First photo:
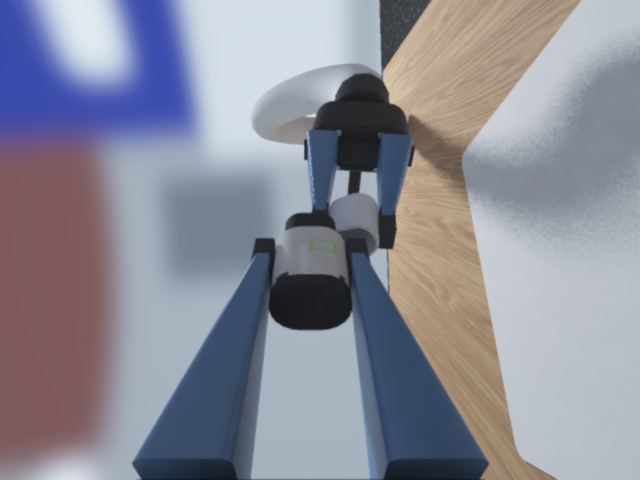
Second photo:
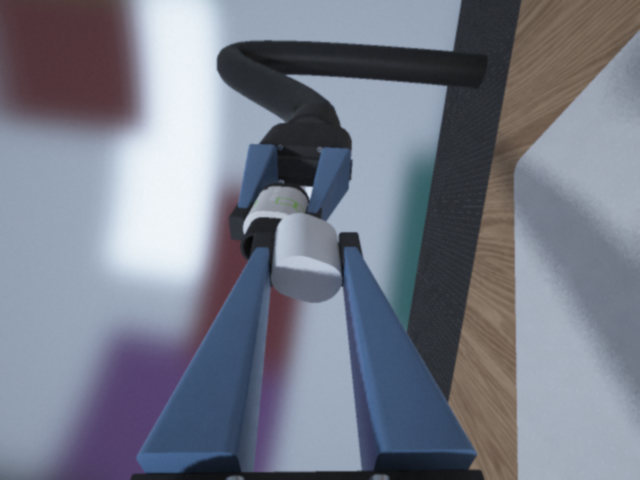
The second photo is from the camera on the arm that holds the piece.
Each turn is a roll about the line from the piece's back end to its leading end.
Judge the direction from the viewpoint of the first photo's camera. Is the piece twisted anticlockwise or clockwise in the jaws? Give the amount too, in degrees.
Anticlockwise, 25°
